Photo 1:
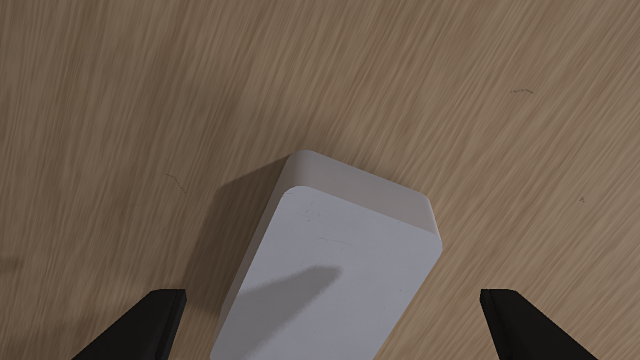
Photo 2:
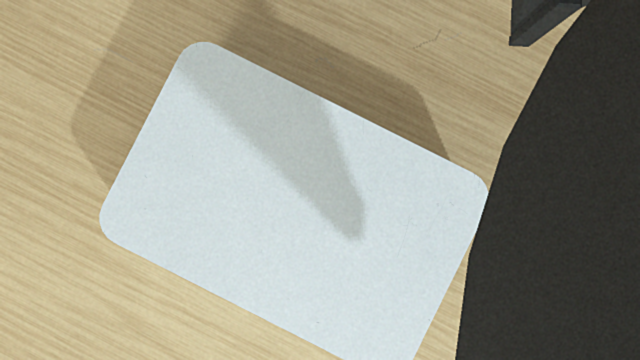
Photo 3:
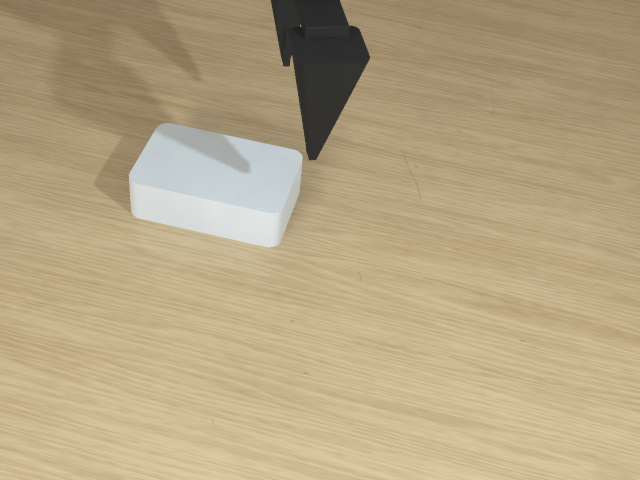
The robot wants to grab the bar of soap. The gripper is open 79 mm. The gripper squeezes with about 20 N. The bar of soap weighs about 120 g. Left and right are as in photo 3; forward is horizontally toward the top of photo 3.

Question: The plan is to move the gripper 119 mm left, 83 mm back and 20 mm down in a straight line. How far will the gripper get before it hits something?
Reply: All the way
